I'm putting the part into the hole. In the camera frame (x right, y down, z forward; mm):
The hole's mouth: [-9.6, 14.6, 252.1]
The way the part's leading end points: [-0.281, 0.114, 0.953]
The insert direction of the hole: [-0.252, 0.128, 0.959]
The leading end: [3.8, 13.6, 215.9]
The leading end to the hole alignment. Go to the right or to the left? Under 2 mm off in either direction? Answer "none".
left
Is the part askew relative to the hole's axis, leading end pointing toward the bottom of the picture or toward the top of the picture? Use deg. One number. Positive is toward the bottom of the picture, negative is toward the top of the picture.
-1
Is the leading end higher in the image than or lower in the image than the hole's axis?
lower
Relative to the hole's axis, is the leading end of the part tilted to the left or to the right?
left
